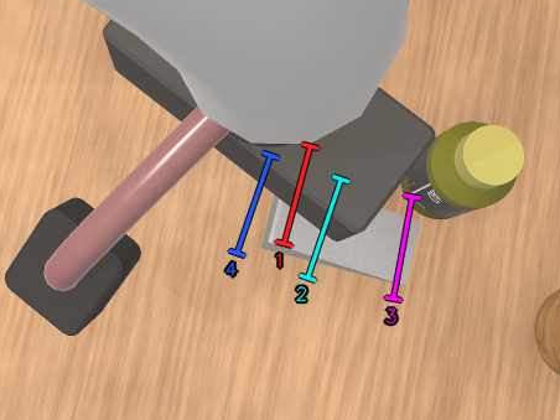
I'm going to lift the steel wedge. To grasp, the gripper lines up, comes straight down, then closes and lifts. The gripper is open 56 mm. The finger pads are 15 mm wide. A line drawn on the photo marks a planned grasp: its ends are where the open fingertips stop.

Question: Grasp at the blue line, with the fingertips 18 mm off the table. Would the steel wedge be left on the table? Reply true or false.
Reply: true
